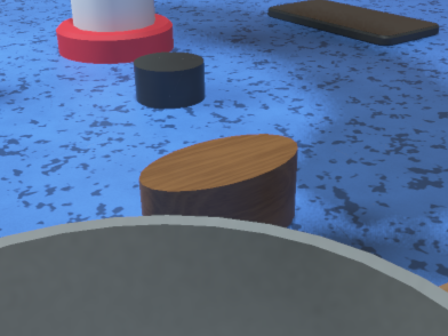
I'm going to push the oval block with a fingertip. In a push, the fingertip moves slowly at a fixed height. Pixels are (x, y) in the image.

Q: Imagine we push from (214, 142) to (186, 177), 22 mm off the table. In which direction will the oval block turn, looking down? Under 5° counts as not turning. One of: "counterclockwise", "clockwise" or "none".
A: counterclockwise
